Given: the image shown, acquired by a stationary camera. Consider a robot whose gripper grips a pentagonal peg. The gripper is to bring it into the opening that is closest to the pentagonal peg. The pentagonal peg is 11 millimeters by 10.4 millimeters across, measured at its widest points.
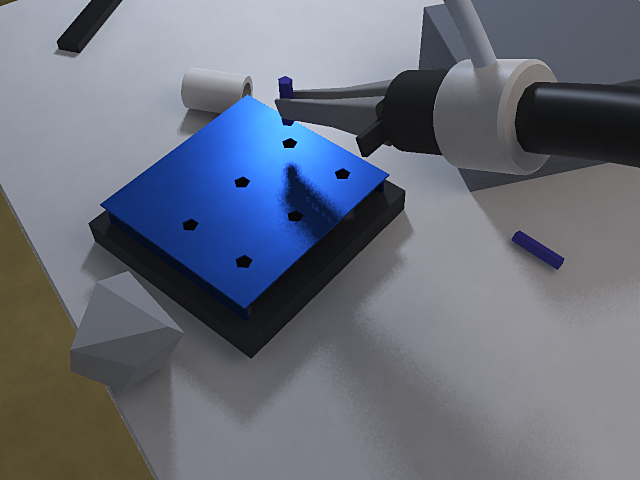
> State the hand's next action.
It's lined up and straight, so slide it straight in.
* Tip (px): [288, 122]
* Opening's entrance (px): [289, 143]
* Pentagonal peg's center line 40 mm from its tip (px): [285, 83]
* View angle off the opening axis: 47°
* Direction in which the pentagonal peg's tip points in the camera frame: [0.02, 0.64, 0.77]
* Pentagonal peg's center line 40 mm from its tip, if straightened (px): [285, 83]
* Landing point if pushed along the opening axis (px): [289, 143]
